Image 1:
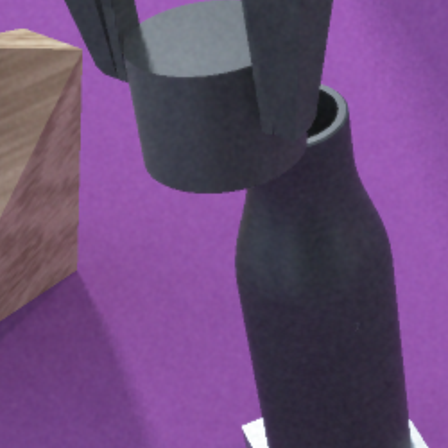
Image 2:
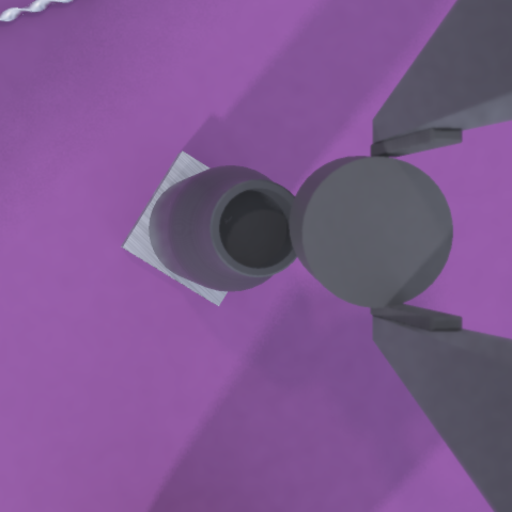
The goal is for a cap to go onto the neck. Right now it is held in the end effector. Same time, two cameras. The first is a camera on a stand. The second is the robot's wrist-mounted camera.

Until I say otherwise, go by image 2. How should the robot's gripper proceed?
Swing the cap's rear end 6.1° to the right and 4.6° toward the top of the picture, pivoting on its leading end. Shift the cap 16 mm to the left and 1 mm toward the bottom of the picture. Then push it straight on.
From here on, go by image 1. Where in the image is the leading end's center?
(226, 150)
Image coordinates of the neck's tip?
(292, 113)
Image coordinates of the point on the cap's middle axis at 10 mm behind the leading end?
(216, 88)
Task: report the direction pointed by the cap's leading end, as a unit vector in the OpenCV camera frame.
[0.06, 0.87, 0.49]
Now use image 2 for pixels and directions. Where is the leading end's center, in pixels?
(356, 223)
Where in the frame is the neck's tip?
(258, 228)
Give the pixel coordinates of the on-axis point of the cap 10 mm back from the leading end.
(367, 228)
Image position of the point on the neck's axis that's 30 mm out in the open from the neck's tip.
(298, 228)
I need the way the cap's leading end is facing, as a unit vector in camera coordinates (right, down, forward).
[-0.04, -0.08, 1.00]
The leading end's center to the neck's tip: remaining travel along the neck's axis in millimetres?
4 mm
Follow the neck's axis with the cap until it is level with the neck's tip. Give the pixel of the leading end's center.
(349, 224)
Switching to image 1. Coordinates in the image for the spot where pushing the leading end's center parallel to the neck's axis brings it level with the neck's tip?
(231, 174)
